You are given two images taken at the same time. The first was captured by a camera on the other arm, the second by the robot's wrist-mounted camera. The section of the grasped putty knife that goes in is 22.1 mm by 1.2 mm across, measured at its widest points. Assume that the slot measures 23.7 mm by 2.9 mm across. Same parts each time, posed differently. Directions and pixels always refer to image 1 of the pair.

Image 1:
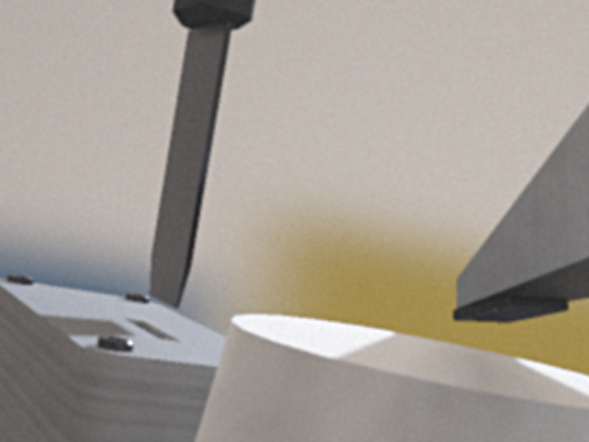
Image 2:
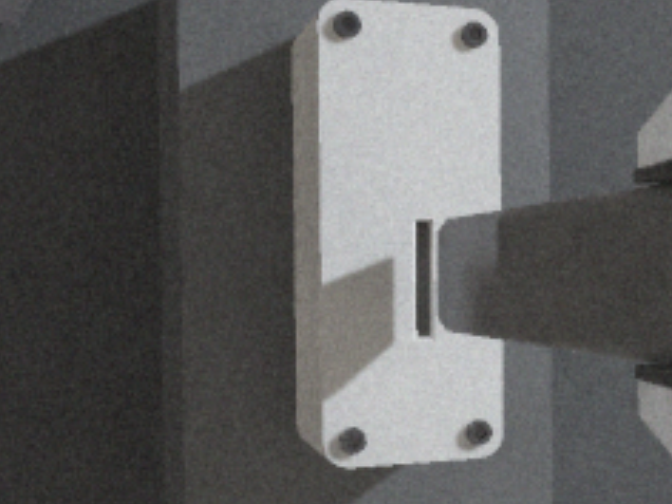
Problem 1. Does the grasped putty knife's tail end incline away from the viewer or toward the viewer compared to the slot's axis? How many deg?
0 degrees
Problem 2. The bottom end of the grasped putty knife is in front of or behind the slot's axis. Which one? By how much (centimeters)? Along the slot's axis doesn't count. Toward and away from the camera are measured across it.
0.1 cm behind
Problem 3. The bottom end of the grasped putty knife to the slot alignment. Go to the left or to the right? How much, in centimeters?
0.1 cm left
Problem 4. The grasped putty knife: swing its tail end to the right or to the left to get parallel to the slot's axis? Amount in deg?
1 degree left
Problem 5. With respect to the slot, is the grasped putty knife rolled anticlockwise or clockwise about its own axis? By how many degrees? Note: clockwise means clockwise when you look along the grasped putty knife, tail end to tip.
0 degrees
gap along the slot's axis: 0.6 cm

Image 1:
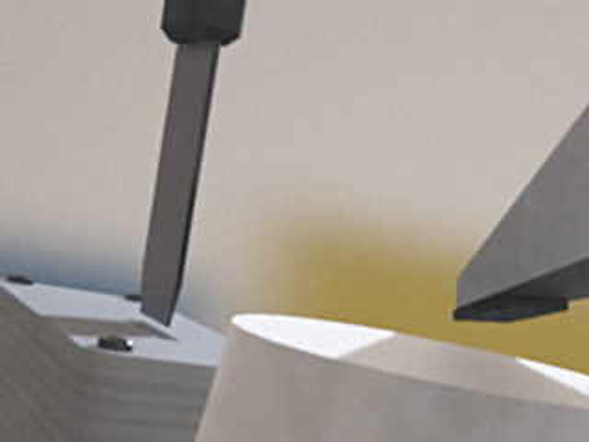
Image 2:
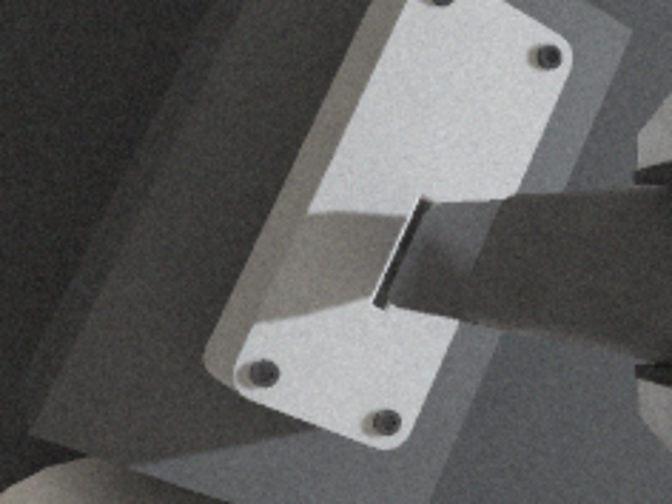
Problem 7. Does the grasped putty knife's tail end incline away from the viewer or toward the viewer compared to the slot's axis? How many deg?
0 degrees
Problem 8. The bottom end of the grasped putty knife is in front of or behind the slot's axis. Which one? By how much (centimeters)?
0.0 cm
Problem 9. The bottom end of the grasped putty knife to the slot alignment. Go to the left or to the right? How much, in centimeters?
0.0 cm
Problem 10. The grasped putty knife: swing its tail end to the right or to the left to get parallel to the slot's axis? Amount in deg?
0 degrees
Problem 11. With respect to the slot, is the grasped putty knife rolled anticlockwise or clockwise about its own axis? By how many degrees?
0 degrees
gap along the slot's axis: 0.2 cm

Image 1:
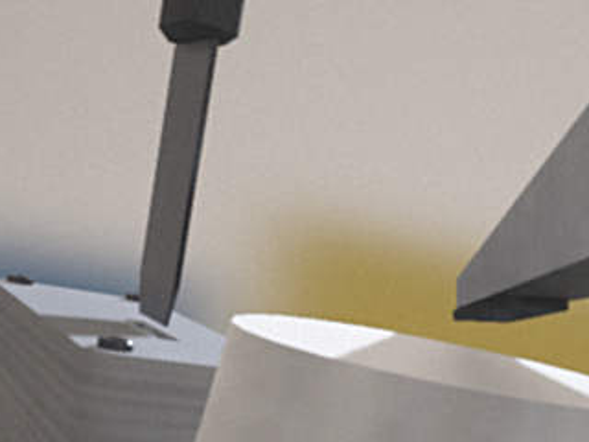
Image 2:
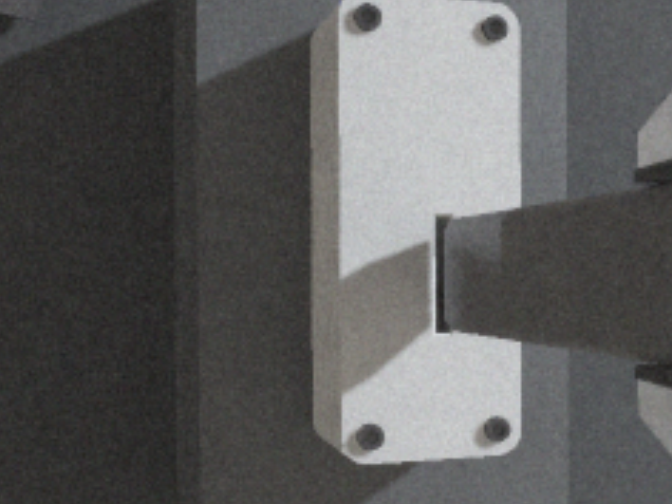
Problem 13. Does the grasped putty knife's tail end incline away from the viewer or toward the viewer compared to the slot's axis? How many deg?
0 degrees
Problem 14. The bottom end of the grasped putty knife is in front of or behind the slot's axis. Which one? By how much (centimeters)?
0.0 cm
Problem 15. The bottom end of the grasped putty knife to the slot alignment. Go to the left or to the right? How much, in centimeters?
0.0 cm
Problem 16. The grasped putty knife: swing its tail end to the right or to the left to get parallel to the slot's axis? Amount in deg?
0 degrees
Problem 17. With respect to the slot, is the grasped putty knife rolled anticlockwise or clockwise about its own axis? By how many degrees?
0 degrees
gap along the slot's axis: 0.2 cm

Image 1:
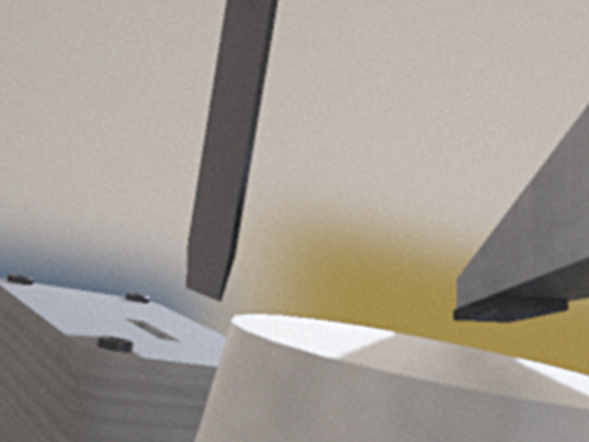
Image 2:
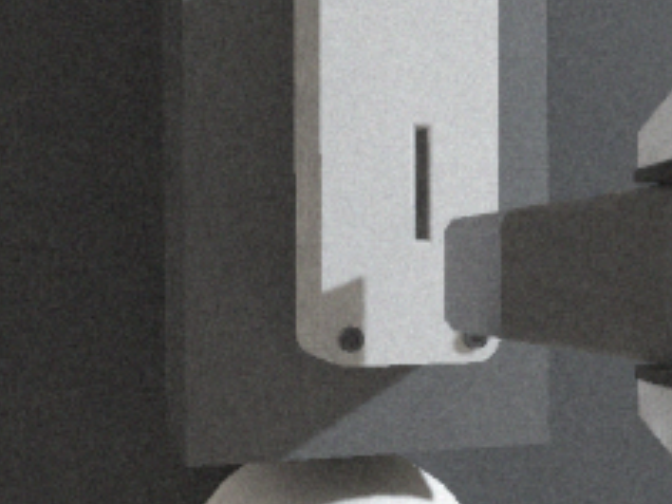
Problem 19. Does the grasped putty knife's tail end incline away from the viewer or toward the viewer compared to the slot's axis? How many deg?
0 degrees
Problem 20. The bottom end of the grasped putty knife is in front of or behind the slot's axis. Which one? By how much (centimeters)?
1.7 cm in front
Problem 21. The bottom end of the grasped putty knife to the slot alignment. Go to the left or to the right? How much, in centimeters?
0.8 cm left
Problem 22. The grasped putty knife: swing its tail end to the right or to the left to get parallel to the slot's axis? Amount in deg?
0 degrees
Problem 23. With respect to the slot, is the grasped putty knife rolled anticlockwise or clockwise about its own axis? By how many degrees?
0 degrees
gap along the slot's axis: 1.0 cm

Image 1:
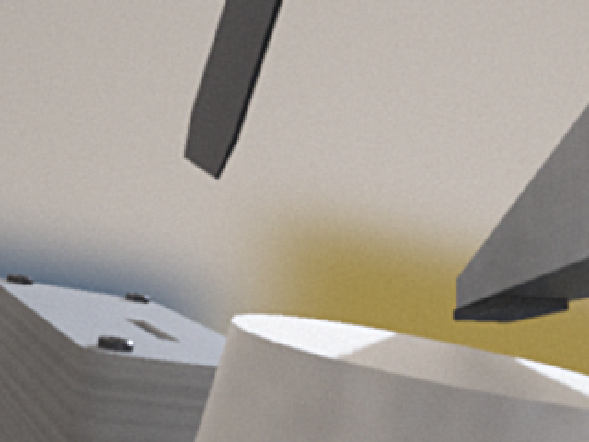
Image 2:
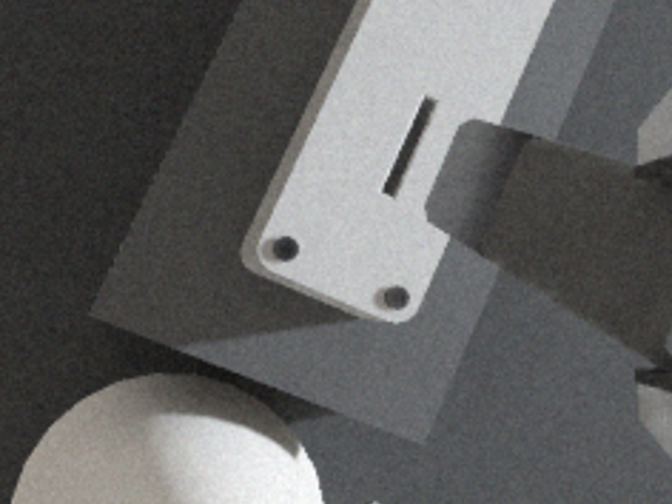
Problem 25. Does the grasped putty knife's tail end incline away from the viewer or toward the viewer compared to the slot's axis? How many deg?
8 degrees toward
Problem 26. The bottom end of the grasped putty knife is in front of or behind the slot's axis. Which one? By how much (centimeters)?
0.6 cm in front
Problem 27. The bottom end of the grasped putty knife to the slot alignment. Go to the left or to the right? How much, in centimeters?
0.4 cm left
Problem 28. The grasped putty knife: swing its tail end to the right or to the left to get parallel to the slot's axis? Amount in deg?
8 degrees left
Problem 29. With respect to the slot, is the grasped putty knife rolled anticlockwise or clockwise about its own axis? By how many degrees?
3 degrees anticlockwise
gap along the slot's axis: 3.2 cm
